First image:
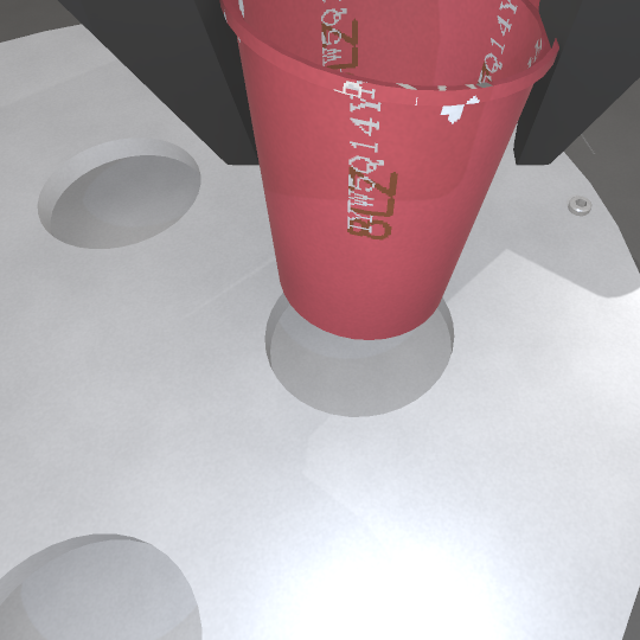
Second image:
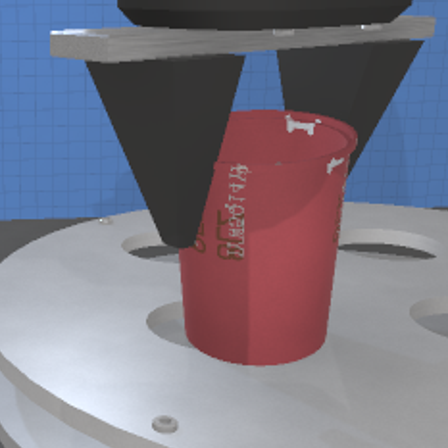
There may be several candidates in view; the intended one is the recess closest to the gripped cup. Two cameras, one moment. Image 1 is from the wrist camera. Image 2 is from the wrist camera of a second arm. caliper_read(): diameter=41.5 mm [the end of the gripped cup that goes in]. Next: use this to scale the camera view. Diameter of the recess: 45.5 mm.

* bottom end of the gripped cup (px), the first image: x=363, y=272
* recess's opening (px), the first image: x=359, y=330
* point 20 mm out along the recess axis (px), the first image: x=355, y=277
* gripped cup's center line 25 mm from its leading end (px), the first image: x=373, y=190
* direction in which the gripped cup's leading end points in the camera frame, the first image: [-0.12, 0.53, 0.84]
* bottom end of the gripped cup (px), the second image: x=254, y=330
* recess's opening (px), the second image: x=218, y=323
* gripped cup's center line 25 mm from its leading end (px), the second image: x=256, y=255
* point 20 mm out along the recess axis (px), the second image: x=221, y=263
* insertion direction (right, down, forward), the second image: [0.01, 0.95, 0.30]
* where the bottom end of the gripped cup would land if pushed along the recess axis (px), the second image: x=253, y=339
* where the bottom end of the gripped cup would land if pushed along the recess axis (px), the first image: x=363, y=279

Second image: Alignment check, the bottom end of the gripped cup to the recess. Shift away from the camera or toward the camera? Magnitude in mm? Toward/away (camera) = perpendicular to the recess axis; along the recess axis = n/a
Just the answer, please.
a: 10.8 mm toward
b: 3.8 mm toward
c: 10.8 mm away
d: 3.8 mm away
c

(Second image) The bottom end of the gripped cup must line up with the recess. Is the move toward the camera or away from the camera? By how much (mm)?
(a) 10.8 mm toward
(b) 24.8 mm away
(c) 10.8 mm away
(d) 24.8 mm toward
c

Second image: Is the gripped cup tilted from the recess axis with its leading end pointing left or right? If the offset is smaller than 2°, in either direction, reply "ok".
right

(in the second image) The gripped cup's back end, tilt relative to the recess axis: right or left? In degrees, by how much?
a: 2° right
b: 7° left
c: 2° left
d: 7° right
c

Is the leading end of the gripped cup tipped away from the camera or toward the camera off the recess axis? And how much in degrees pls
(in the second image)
away, 7°

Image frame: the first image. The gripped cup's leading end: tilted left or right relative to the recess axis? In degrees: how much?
left, 7°

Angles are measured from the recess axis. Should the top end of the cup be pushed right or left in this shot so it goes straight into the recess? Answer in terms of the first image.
Left.
